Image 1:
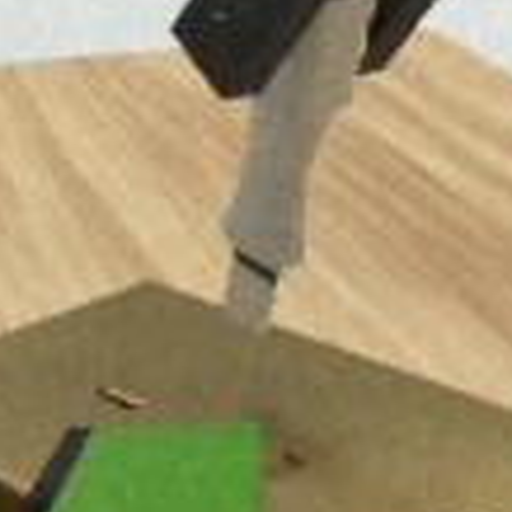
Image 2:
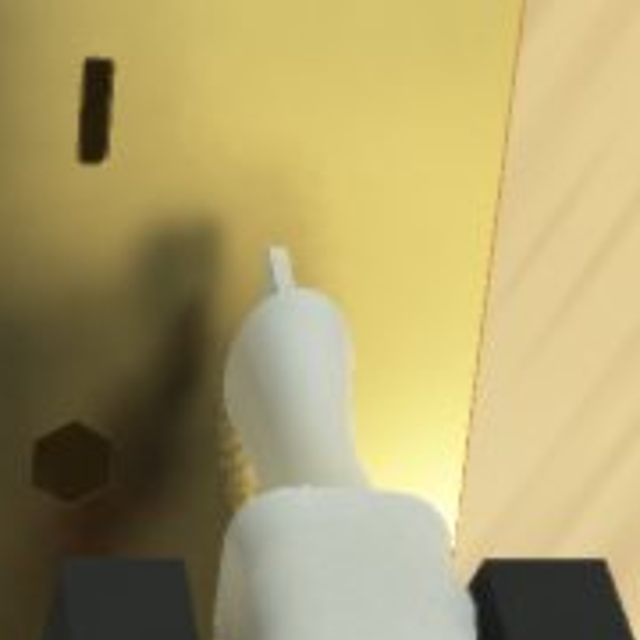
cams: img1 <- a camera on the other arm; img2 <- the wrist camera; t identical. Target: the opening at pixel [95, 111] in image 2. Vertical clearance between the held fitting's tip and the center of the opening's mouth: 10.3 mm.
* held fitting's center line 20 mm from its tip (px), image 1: (267, 208)
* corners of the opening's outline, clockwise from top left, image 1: (91, 392), (103, 387), (143, 404), (132, 409)
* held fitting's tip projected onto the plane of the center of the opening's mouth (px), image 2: (242, 261)
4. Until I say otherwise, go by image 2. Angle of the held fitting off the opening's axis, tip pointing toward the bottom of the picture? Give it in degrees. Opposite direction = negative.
-19
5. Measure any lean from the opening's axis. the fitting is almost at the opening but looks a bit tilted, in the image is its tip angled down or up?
its tip is angled up.
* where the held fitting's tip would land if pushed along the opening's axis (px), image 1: (245, 392)
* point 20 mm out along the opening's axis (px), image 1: (109, 263)
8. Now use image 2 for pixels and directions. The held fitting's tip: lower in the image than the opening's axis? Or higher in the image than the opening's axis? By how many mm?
12.2 mm lower
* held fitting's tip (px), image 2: (268, 277)
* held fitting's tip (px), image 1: (243, 324)
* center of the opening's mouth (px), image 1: (117, 398)
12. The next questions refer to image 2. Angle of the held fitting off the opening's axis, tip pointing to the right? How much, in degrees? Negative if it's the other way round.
+5
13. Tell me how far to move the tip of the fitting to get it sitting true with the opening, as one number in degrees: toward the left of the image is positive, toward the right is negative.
5°
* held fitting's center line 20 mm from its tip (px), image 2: (295, 412)
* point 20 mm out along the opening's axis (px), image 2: (127, 122)
